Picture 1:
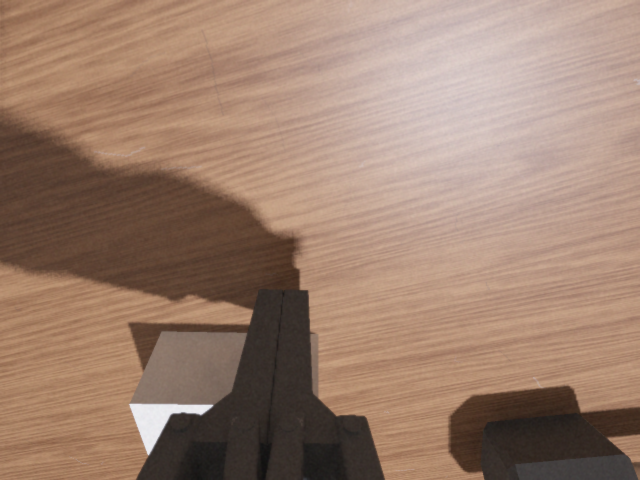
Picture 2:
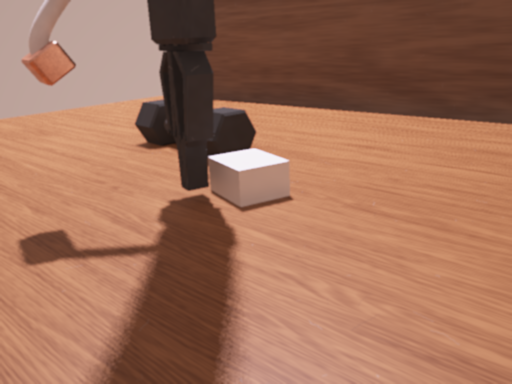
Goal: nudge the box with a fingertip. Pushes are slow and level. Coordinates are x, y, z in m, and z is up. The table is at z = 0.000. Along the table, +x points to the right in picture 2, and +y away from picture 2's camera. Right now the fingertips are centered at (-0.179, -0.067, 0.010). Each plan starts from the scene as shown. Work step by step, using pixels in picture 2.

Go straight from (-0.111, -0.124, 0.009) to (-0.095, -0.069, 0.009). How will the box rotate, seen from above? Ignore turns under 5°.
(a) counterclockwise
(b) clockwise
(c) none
Center of mass: (248, 175)
Path: (268, 205) to (283, 184)
Looking along the push, its line passes 0.034 m right of the center of mass.
Pushing on the right turns it counterclockwise.
Answer: a

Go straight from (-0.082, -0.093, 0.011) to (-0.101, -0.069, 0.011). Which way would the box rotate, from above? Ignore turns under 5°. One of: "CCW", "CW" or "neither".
Center of mass: (248, 175)
Path: (299, 189) to (277, 182)
Looking along the push, its line passes 0.017 m right of the center of mass.
Pushing on the right turns it counterclockwise.
Answer: CCW

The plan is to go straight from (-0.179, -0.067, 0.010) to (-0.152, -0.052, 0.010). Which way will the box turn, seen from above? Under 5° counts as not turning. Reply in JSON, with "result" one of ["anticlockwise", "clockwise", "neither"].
Center of mass: (248, 175)
Path: (195, 186) to (224, 180)
Looking along the push, its line passes 0.019 m left of the center of mass.
Pushing on the left turns it clockwise.
Answer: {"result": "clockwise"}

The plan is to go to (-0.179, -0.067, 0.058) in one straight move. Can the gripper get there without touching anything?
Path of the gripper's tip: (195, 186) to (190, 137)
Height above the table: 0.010 m to 0.058 m
Nothing is in the way.
Answer: Yes.

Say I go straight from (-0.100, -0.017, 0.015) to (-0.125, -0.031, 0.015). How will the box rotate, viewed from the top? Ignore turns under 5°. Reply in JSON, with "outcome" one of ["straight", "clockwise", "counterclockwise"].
Center of mass: (248, 175)
Path: (276, 164) to (252, 169)
Looking along the push, its line passes 0.024 m right of the center of mass.
Pushing on the right turns it counterclockwise.
Answer: {"outcome": "counterclockwise"}

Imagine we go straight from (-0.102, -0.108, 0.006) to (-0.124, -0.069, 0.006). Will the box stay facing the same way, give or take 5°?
Center of mass: (248, 175)
Path: (278, 201) to (253, 188)
The line of the push goes through the center of mass.
That leaves almost no lever to turn it.
Answer: Yes.

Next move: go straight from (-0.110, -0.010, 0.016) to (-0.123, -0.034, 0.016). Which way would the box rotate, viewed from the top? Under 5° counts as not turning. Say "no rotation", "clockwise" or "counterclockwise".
Center of mass: (248, 175)
Path: (266, 162) to (254, 169)
Looking along the push, its line passes 0.007 m right of the center of mass.
Pushing on the right turns it counterclockwise.
Answer: counterclockwise

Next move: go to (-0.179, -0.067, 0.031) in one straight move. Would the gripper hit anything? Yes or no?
Path of the gripper's tip: (195, 186) to (193, 166)
Height above the table: 0.010 m to 0.031 m
Nothing is in the way.
Answer: No
